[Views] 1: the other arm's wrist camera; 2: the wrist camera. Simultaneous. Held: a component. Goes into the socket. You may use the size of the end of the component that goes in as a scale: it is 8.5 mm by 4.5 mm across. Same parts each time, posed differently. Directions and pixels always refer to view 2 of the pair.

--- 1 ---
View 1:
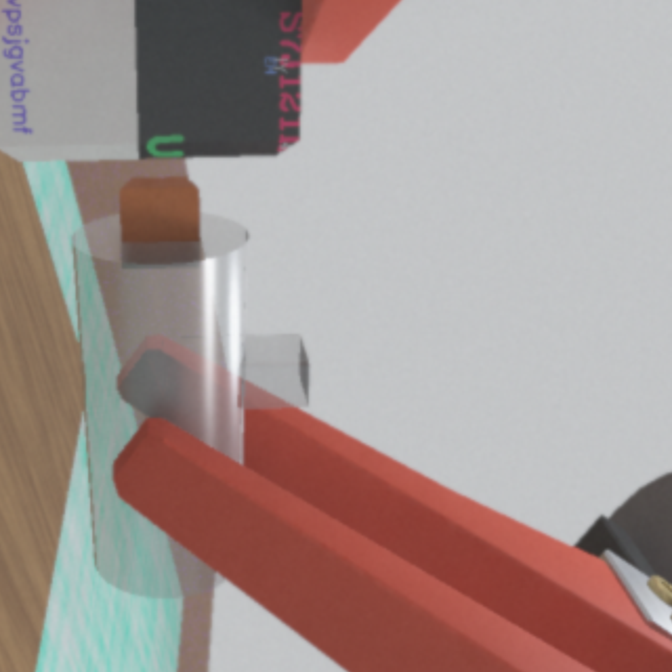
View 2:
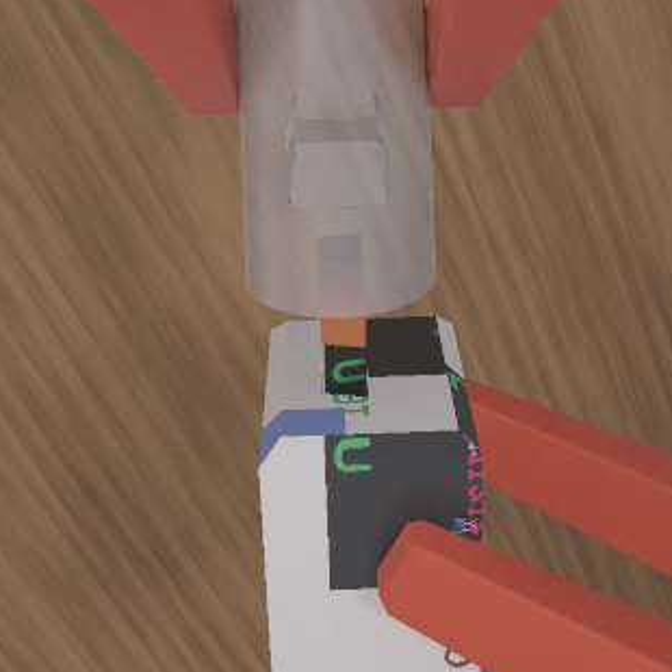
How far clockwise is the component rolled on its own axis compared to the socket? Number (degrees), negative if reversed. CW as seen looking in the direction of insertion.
0

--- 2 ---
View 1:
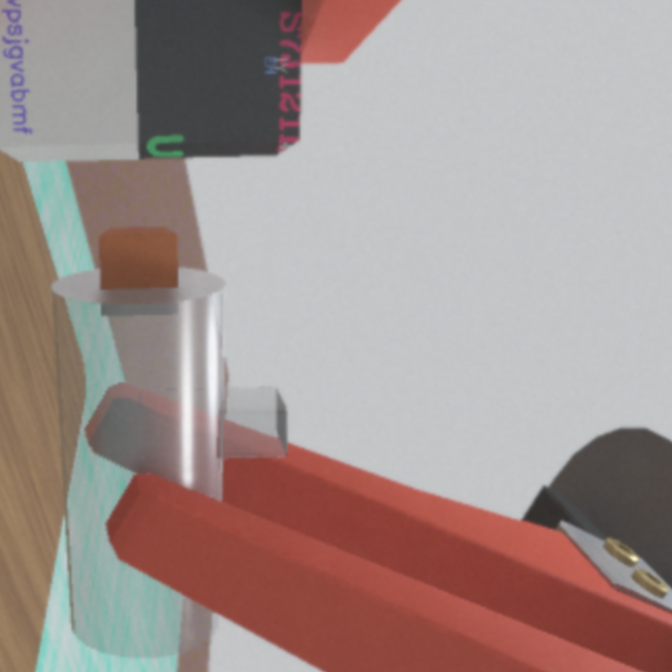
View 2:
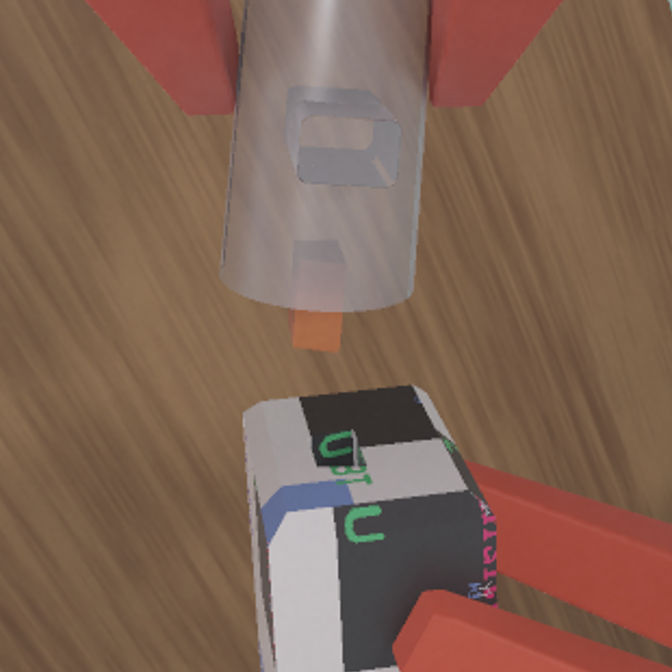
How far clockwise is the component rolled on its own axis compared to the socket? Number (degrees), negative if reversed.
2

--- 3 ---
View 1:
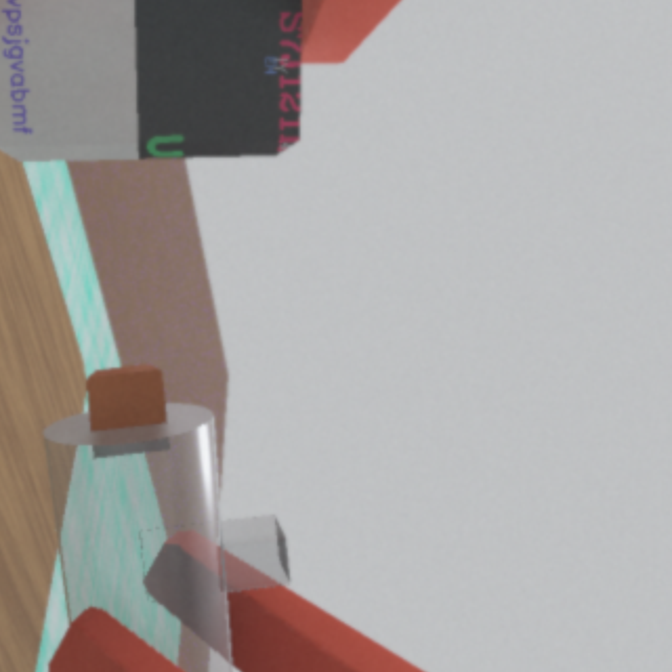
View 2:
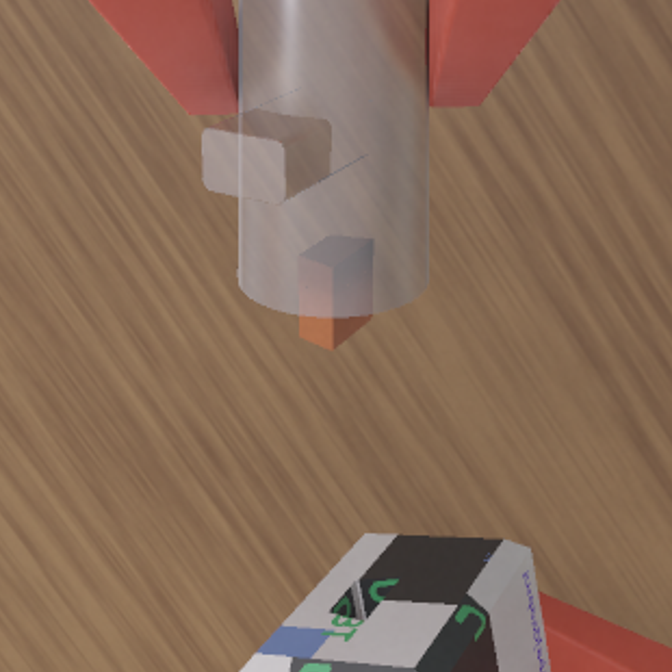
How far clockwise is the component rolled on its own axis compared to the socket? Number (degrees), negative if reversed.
3

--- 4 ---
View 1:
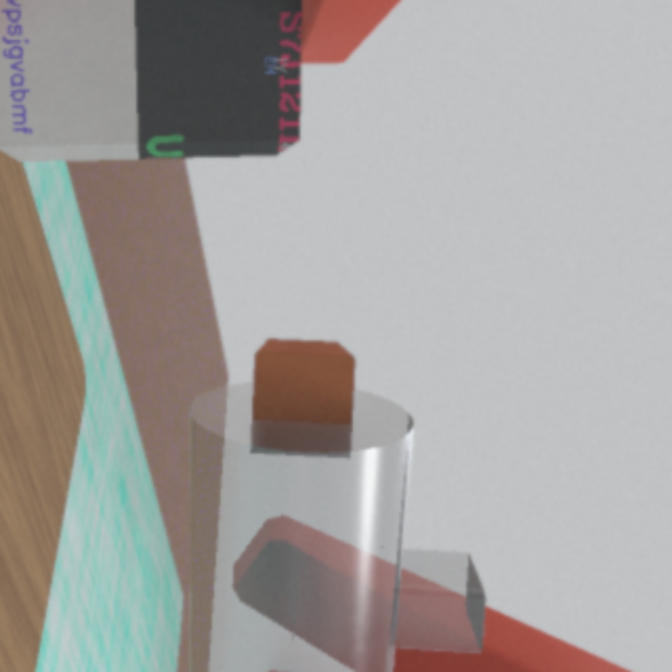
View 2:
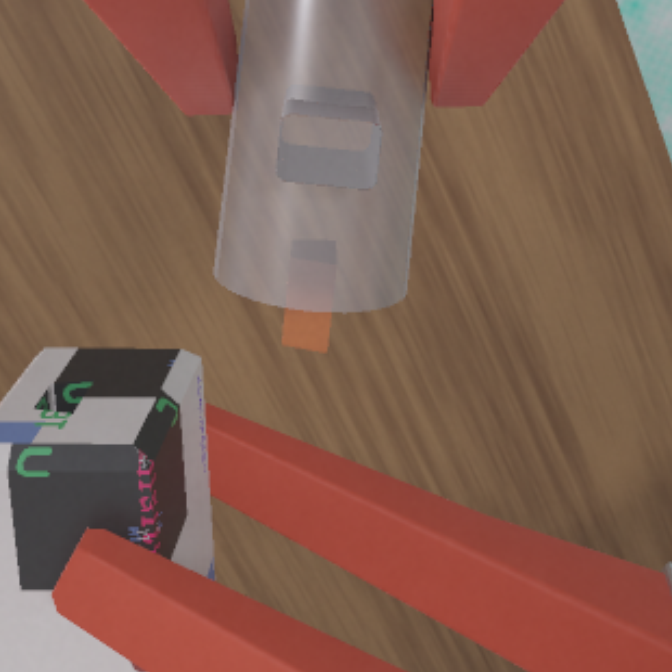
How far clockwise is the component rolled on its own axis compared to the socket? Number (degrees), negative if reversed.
-5

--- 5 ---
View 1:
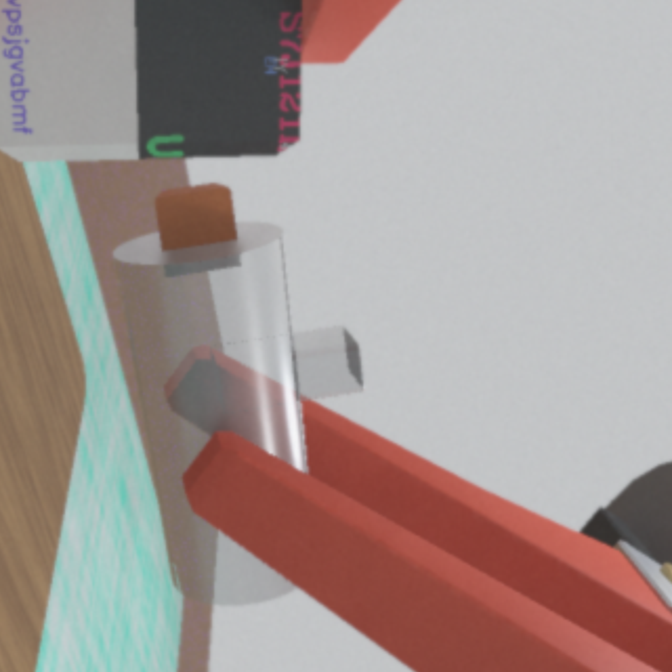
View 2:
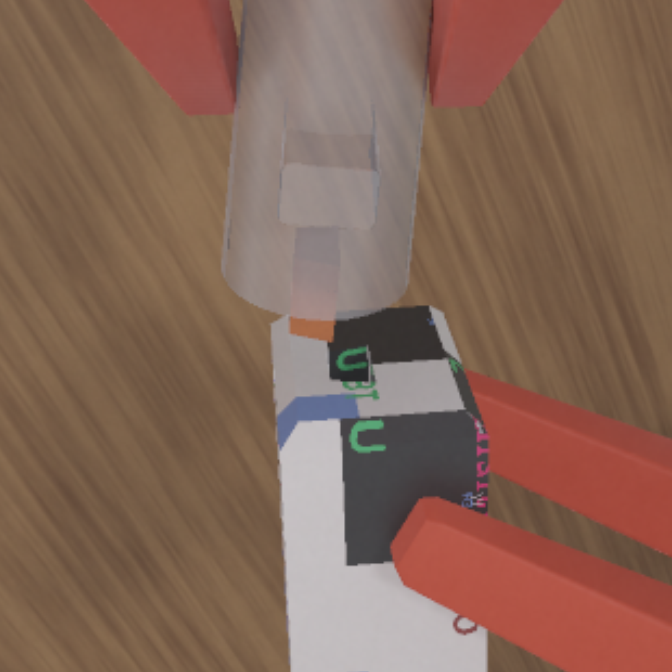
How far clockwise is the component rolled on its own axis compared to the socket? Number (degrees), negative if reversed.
4

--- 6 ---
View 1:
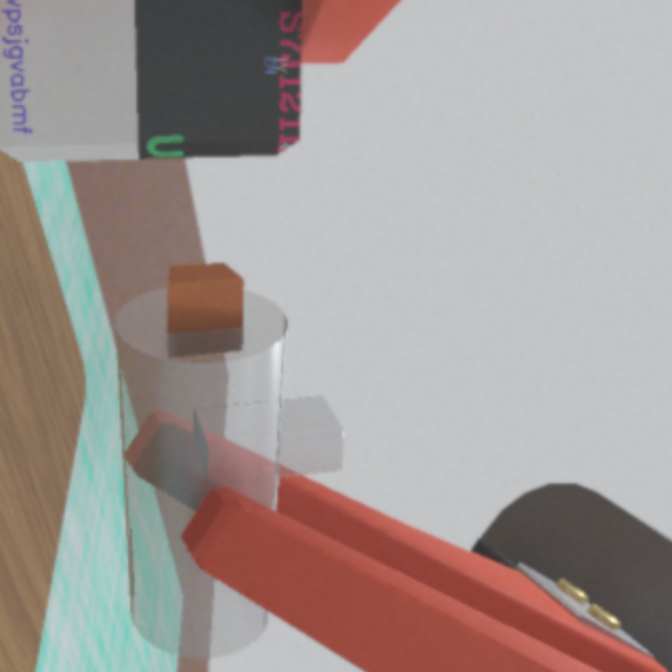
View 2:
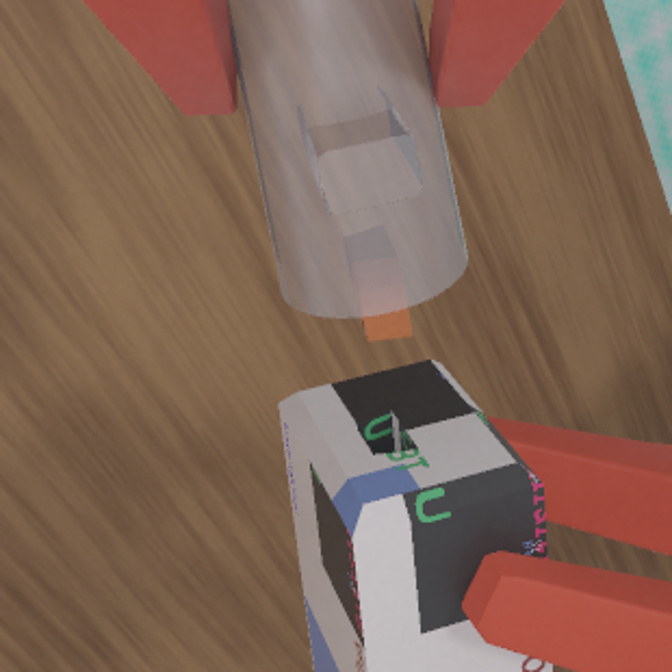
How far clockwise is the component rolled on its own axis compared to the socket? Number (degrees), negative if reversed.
9
